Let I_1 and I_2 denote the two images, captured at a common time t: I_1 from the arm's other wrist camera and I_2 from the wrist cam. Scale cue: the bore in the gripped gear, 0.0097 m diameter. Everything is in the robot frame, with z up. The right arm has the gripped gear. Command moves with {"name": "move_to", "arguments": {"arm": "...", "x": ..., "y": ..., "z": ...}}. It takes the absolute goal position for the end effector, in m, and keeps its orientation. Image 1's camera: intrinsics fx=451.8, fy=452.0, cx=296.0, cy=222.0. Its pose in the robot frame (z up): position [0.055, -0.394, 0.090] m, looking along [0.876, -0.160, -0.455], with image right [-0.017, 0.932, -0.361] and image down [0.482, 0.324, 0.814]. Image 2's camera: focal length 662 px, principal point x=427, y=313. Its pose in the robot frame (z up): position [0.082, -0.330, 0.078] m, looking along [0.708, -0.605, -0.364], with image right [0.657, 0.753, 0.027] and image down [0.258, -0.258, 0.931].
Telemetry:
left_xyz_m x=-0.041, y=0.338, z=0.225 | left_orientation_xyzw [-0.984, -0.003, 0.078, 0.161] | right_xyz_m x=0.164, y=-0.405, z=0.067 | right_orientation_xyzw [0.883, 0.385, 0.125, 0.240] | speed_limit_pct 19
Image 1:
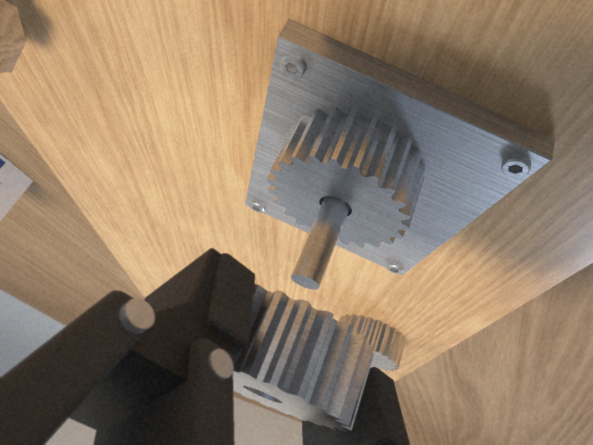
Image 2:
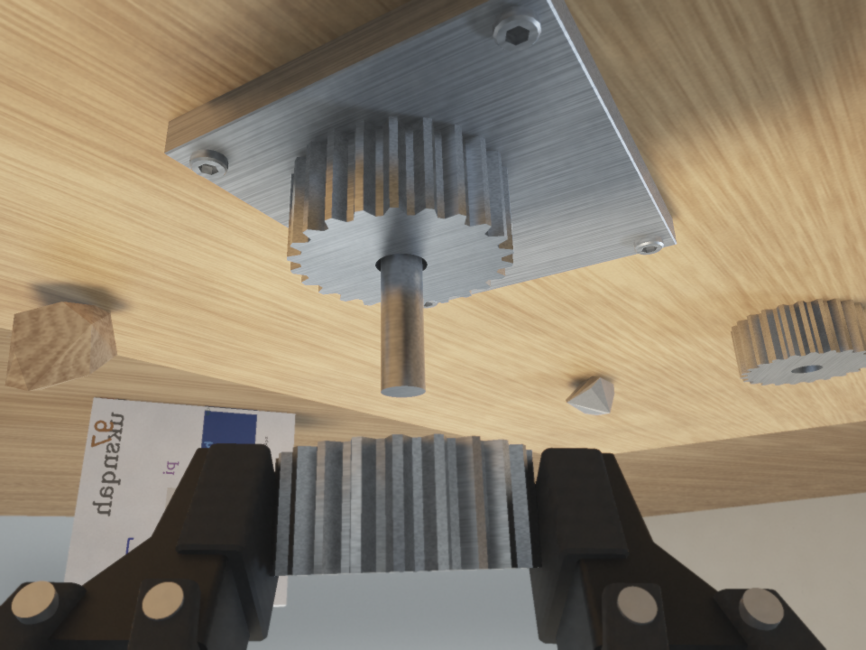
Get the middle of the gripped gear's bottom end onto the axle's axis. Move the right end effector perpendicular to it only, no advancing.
{"name": "move_to", "arguments": {"arm": "right", "x": 0.164, "y": -0.406, "z": 0.067}}
